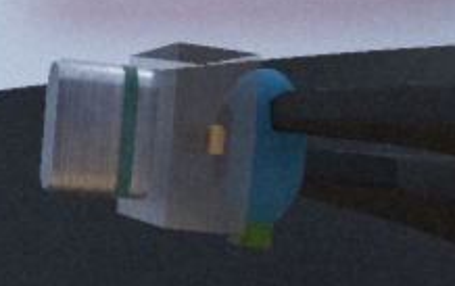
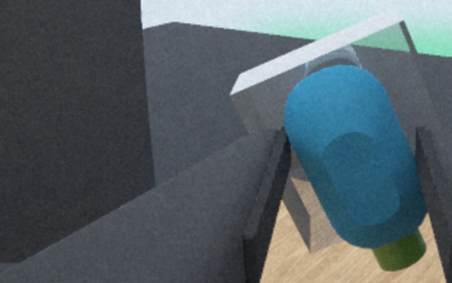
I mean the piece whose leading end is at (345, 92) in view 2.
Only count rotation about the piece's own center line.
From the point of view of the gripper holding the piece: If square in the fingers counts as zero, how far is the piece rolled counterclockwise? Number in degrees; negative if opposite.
23
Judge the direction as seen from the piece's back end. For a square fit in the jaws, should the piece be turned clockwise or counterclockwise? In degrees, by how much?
23° clockwise
